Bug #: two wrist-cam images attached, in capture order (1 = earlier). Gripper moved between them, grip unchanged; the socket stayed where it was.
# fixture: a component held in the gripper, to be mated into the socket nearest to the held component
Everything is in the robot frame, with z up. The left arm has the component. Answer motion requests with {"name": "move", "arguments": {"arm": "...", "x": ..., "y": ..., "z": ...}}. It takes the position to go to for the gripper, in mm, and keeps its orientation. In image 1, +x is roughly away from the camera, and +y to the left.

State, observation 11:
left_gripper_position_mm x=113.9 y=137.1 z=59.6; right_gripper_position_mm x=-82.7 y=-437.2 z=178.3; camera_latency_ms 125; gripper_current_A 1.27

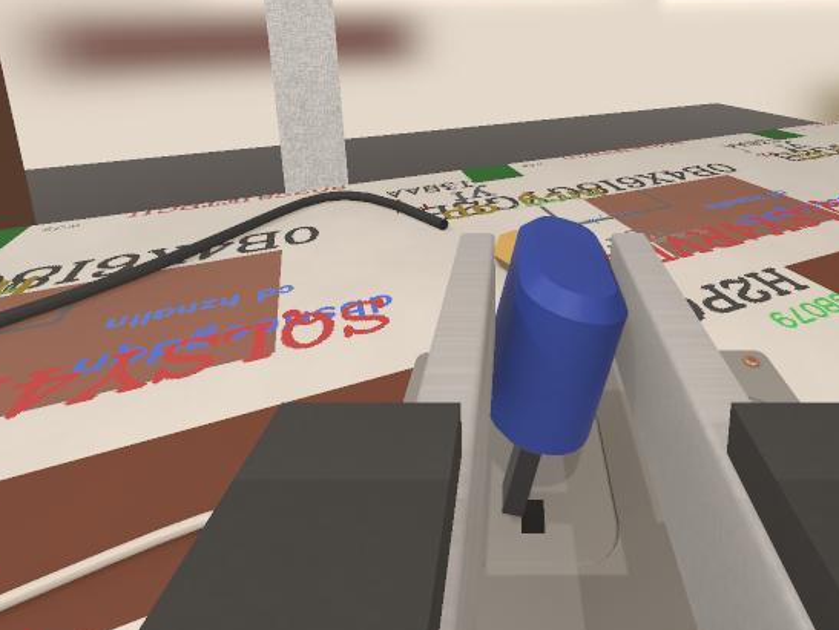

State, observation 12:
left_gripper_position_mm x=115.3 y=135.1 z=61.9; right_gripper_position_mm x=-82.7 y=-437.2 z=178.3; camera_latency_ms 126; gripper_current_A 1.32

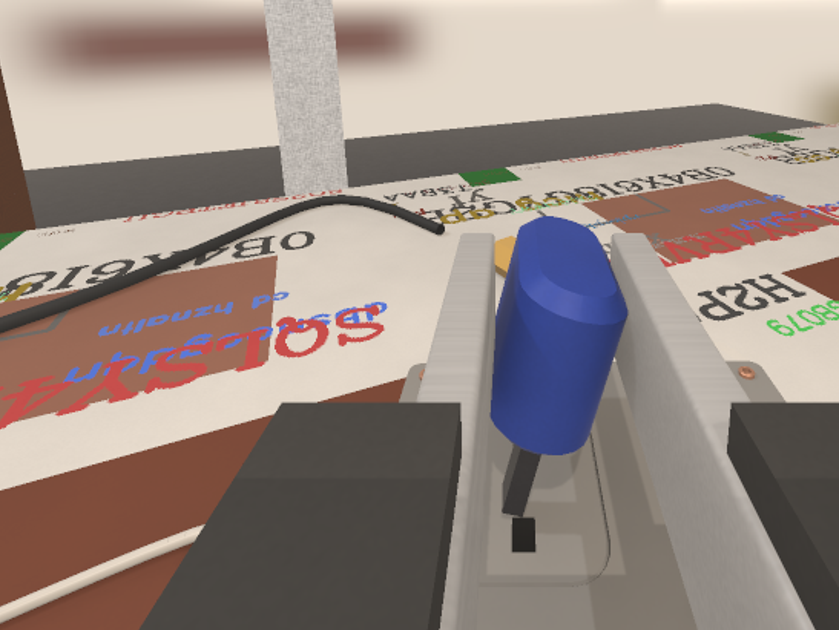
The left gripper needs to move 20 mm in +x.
{"name": "move", "arguments": {"arm": "left", "x": 135.3, "y": 135.1, "z": 61.9}}

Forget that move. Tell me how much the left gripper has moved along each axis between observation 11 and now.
x=1.4 y=-2.0 z=2.3
